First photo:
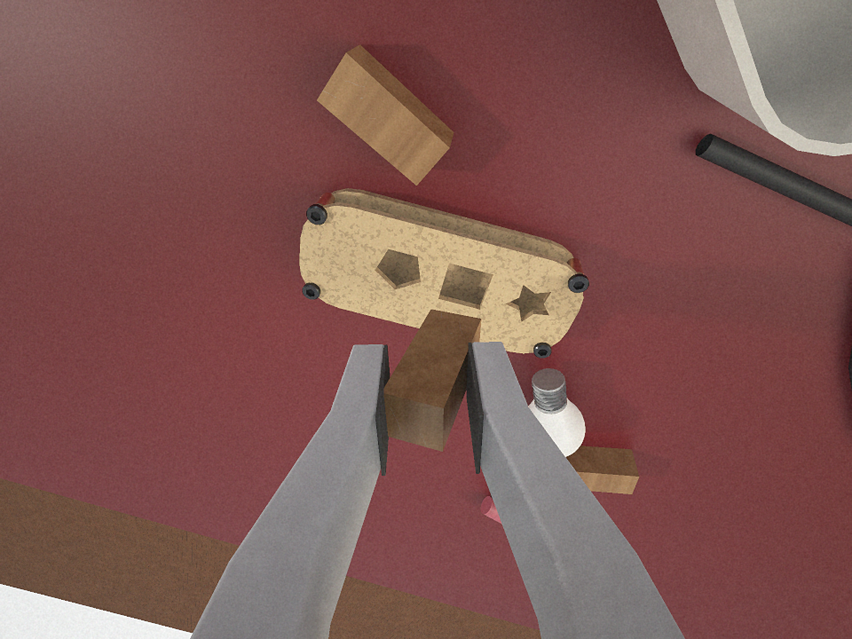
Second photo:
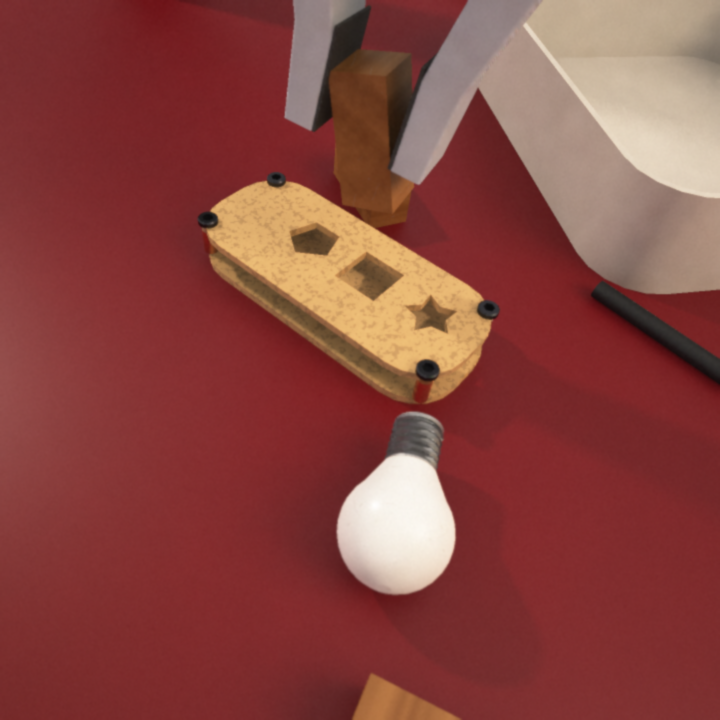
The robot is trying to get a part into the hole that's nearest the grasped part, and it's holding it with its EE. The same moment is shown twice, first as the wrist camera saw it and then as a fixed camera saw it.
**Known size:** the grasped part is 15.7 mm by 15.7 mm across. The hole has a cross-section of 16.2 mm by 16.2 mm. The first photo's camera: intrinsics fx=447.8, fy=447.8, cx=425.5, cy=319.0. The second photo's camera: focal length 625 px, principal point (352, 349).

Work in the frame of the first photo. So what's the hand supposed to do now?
Tilt the part's tail end 12° right, pivoting on its leading end. Roll it 14° clockwise, as seen from its tail end. Move the part 1.5 mm right and 2.0 mm farther from the camera. Then slide it straight in.
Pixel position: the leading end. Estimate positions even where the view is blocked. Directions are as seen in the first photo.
(455, 334)
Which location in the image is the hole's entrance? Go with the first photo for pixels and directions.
(465, 287)
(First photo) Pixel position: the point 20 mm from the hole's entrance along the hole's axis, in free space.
(461, 321)
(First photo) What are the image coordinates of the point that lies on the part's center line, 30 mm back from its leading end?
(422, 402)
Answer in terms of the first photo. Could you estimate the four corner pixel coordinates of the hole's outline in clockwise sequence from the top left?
(449, 263), (493, 274), (479, 309), (438, 298)
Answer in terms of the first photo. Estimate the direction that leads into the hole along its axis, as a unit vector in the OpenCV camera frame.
[0.13, -0.62, 0.78]
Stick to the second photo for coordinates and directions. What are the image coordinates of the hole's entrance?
(369, 275)
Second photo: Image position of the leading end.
(378, 195)
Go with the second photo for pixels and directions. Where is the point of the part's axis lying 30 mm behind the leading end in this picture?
(372, 91)
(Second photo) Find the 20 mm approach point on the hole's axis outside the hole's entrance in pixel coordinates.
(376, 227)
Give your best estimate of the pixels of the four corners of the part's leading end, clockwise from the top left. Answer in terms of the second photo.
(366, 179), (414, 186), (392, 214), (342, 204)
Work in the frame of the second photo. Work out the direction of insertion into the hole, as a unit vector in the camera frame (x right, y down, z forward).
[-0.08, 0.63, 0.77]
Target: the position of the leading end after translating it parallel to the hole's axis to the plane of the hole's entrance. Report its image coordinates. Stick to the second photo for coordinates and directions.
(368, 269)
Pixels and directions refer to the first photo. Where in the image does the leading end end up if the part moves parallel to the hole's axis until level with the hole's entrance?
(461, 281)
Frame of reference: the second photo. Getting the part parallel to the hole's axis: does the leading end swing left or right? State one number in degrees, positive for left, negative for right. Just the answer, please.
10
